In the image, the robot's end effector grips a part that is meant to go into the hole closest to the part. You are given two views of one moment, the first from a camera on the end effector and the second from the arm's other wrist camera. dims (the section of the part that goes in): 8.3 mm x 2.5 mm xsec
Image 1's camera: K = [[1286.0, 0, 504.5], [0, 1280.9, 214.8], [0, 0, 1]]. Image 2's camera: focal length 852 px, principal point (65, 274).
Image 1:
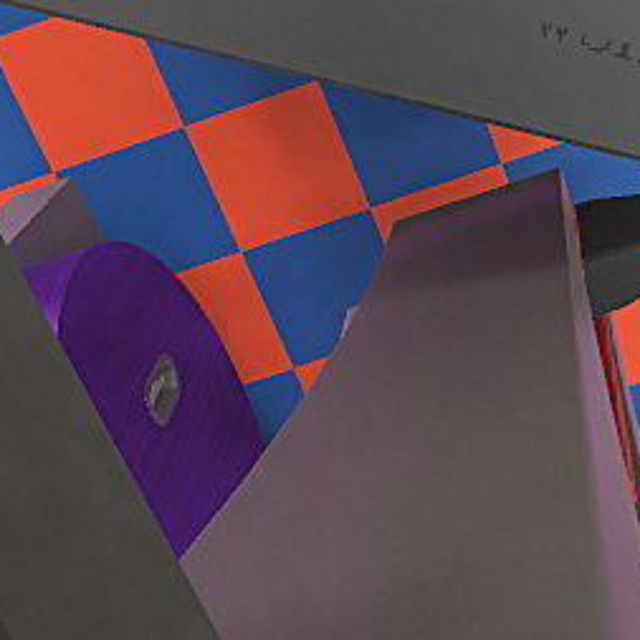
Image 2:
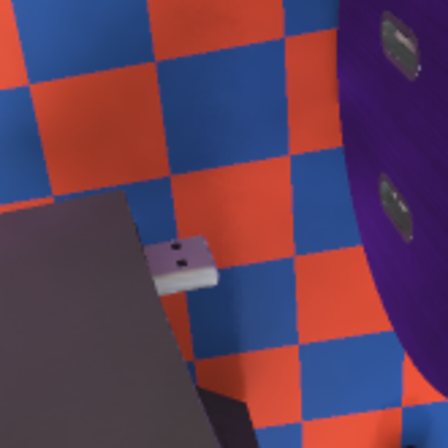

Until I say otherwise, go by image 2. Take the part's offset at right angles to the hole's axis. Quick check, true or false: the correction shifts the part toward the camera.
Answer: False
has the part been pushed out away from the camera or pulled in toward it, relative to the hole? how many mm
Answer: pulled in toward the camera, 2 mm
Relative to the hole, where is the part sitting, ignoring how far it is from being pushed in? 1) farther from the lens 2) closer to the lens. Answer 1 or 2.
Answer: 2
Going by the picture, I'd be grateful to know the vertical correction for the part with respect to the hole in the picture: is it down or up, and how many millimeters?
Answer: Up, 2 mm
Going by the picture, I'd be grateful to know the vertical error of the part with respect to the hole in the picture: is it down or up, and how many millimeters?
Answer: Down, 2 mm
